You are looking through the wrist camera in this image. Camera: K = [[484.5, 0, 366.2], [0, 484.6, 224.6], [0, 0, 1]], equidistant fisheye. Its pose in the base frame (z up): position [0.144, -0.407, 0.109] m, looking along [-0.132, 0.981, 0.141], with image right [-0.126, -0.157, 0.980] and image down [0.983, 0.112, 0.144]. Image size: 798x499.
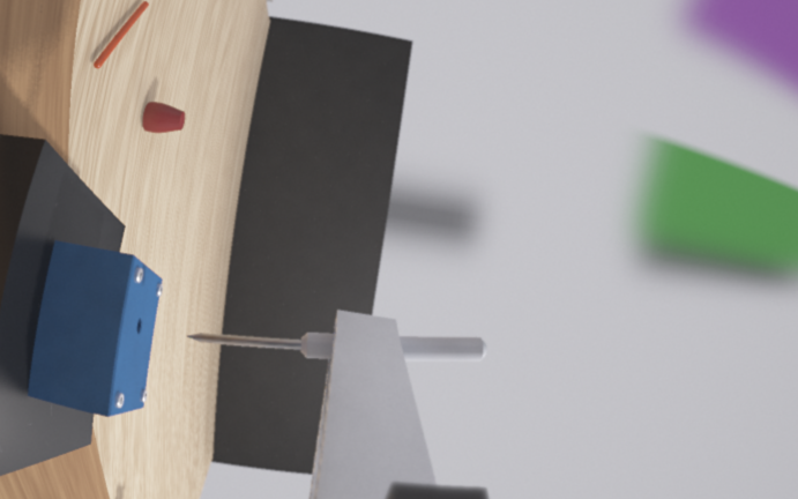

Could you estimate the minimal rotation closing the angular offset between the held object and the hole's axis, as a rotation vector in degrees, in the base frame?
[-2, 5, 0]
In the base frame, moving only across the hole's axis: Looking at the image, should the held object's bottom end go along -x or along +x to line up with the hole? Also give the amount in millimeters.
-x, 0.6 mm
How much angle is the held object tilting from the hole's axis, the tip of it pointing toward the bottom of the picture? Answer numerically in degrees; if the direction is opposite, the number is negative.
+4
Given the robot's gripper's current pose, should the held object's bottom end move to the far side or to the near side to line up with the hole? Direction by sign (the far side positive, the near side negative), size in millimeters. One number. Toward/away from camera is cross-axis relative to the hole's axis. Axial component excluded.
+0.9
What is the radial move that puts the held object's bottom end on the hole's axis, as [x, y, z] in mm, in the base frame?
[-0.6, 1.0, 0.0]
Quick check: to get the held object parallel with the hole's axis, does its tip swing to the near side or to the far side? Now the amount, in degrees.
Near side, 3°
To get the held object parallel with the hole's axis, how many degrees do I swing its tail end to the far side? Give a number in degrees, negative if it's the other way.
+3
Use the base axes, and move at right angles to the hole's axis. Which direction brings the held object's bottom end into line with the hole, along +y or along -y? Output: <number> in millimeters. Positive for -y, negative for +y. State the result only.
-1.0
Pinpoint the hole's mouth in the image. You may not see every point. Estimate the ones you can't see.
(139, 325)
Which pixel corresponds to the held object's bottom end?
(186, 336)
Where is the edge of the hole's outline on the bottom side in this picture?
(138, 333)
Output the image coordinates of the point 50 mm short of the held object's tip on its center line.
(331, 346)
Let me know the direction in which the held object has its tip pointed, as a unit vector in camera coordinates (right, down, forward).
[-0.99, -0.06, -0.11]
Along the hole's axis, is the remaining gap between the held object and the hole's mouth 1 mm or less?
No
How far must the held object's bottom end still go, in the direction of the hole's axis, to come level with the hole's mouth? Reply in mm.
17.6 mm
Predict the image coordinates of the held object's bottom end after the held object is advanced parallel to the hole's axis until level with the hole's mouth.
(138, 327)
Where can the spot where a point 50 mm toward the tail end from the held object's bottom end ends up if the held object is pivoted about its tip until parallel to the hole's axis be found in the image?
(330, 356)
